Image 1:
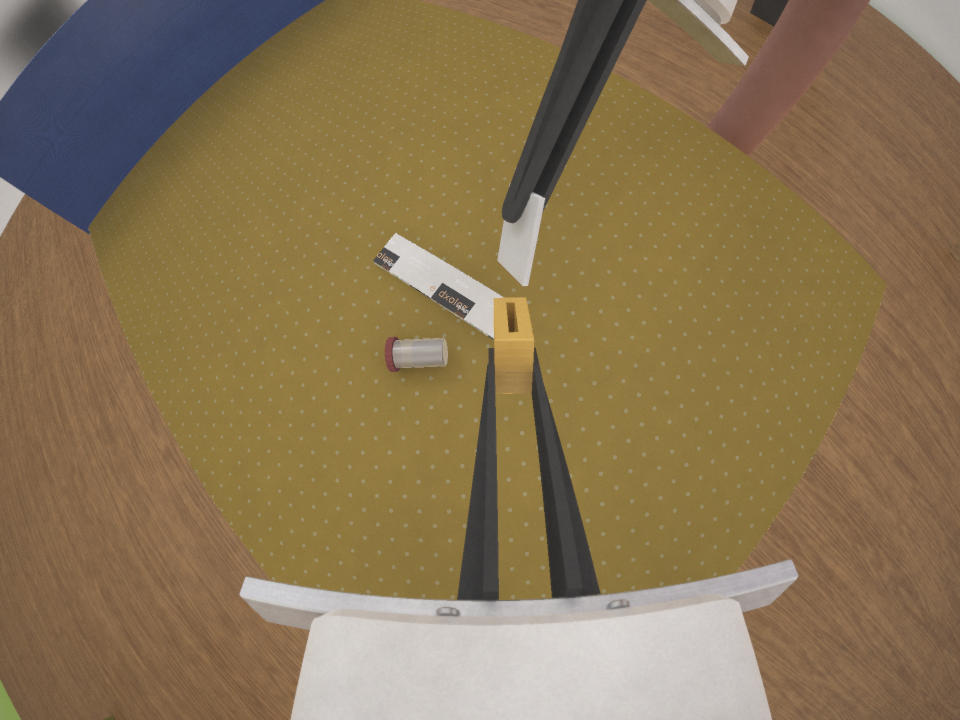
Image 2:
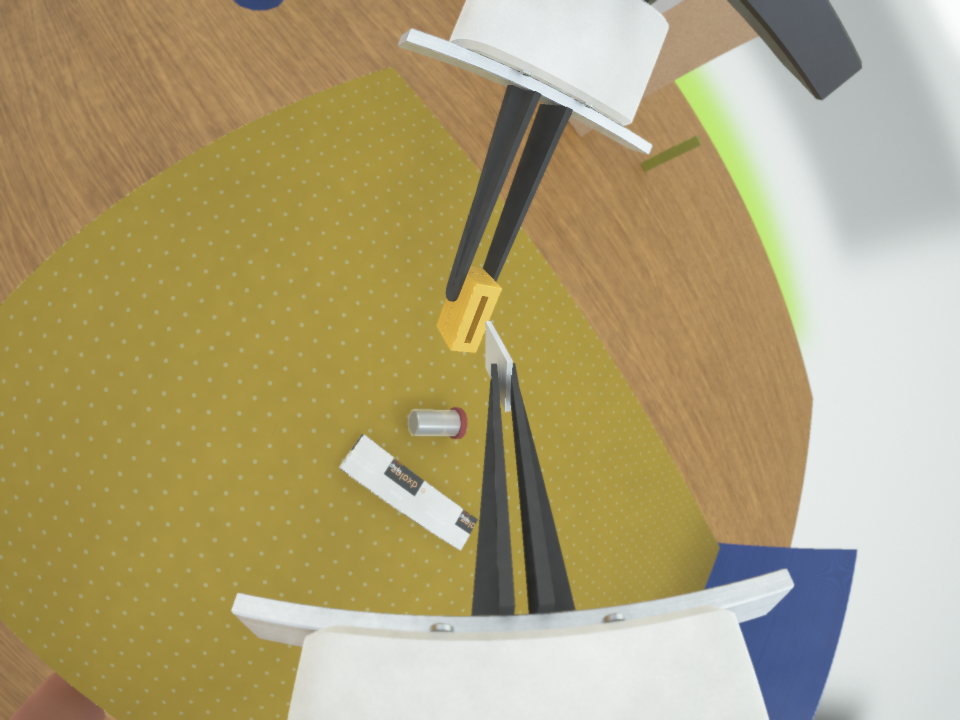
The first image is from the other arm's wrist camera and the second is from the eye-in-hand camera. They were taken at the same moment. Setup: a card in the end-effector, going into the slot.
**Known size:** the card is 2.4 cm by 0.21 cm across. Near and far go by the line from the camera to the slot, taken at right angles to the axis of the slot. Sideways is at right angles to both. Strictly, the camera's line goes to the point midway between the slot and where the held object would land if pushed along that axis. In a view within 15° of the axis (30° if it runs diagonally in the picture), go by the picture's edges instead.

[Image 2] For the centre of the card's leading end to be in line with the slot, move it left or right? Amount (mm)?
Right, 2.3 mm
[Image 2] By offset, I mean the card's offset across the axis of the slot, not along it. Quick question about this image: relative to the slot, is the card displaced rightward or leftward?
It's displaced leftward.
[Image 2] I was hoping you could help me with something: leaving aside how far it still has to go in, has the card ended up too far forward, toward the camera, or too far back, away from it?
back
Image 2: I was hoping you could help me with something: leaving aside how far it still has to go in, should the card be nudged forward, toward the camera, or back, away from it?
forward
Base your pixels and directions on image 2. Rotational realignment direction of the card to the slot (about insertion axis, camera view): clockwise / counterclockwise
clockwise
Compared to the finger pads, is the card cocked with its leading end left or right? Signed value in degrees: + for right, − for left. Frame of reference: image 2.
-13
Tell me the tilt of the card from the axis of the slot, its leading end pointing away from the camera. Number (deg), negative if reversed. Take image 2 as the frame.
8
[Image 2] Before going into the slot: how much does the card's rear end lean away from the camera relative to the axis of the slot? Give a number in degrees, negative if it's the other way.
-8
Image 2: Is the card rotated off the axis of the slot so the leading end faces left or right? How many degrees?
Right, 5°
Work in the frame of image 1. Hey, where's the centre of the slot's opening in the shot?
(511, 316)
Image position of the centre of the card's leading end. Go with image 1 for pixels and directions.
(511, 272)
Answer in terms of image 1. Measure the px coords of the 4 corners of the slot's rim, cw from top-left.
(506, 302), (514, 302), (518, 332), (508, 332)
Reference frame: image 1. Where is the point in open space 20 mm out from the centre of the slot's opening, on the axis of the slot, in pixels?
(512, 267)
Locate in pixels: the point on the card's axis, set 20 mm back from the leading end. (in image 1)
(520, 221)
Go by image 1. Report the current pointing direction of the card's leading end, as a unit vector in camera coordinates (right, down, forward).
[-0.13, 0.82, 0.55]
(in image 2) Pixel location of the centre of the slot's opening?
(476, 320)
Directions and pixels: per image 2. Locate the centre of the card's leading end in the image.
(487, 344)
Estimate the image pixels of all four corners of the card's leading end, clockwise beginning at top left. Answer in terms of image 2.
(485, 321), (490, 320), (490, 367), (485, 367)
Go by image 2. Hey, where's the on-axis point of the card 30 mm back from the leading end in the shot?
(507, 384)
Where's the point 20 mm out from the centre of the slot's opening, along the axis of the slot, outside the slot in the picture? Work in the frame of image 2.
(493, 343)
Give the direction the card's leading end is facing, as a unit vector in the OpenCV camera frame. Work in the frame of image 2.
[-0.23, -0.54, 0.81]
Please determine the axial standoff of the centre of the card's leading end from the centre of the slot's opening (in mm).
16.8 mm
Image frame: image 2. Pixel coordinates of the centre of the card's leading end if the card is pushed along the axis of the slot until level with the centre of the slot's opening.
(474, 325)
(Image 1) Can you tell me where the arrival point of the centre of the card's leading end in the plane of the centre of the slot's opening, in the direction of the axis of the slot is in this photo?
(511, 312)
